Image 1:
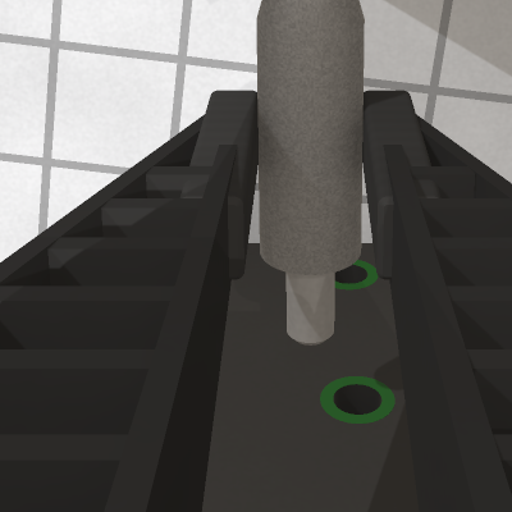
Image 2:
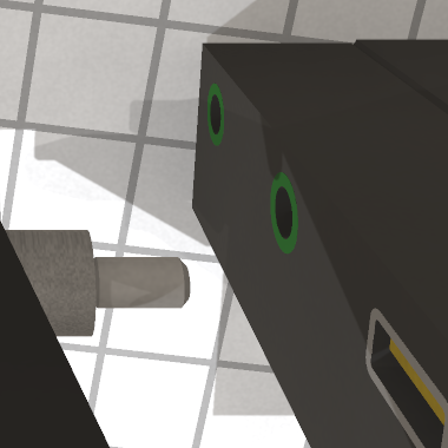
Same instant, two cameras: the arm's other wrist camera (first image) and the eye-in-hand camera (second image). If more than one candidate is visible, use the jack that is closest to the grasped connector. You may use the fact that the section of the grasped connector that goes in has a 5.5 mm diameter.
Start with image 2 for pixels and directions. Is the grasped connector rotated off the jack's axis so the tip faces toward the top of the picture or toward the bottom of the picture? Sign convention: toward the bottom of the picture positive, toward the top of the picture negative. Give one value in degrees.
0

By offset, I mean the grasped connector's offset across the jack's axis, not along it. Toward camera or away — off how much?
1.7 mm toward the camera.

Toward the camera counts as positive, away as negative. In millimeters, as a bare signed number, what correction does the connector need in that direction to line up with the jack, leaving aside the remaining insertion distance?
-1.7

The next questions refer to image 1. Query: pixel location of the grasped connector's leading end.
[310, 335]

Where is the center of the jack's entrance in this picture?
[357, 399]

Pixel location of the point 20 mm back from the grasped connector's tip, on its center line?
[310, 175]

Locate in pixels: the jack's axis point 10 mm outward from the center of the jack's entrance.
[358, 327]

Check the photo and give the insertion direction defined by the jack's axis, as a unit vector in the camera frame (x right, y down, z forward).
[0.00, 0.97, 0.25]

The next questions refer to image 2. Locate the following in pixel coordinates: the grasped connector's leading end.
[186, 282]

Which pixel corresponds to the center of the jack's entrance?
[283, 212]

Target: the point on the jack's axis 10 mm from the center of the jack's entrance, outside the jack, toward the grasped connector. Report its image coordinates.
[198, 212]

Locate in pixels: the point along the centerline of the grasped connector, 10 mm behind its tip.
[97, 282]

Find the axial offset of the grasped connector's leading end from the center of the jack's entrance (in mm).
12.3 mm

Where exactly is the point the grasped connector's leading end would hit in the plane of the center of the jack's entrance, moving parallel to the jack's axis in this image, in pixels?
[295, 282]

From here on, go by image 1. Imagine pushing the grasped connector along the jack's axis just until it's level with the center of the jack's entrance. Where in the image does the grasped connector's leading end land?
[310, 427]
